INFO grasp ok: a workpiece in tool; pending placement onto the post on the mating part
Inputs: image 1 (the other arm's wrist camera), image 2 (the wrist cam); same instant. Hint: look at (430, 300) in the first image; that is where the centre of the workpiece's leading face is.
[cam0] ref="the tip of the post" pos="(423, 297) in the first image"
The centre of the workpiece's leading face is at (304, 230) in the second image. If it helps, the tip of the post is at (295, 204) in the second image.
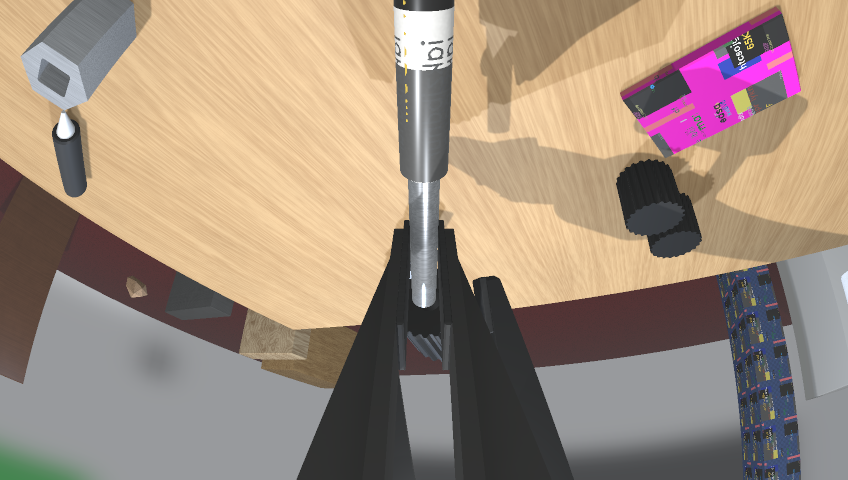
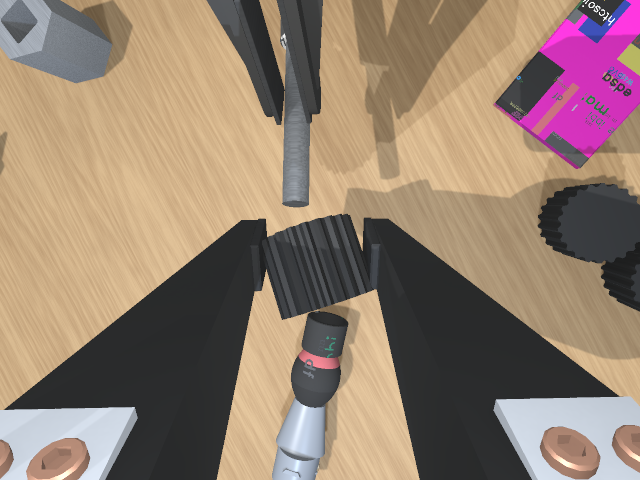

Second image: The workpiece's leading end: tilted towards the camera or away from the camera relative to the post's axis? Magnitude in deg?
Towards, 1°
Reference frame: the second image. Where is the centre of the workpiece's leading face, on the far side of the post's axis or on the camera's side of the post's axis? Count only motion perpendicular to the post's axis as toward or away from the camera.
Far side
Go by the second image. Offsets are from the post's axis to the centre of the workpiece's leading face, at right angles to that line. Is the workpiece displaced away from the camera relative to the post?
Yes
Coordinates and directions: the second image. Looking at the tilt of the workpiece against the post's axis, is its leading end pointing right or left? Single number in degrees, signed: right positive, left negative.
-18
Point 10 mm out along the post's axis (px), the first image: (423, 314)
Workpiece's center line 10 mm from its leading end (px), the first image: (438, 313)
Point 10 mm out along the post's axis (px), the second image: (295, 237)
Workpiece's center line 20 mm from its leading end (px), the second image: (325, 294)
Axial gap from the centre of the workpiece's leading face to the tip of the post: 7.2 mm
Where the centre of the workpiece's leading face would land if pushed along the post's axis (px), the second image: (305, 207)
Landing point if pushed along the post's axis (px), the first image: (430, 288)
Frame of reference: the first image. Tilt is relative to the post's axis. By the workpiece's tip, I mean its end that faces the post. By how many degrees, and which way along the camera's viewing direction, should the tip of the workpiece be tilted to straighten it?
5° away from the camera
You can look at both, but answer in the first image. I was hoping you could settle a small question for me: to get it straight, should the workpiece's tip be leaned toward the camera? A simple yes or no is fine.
No
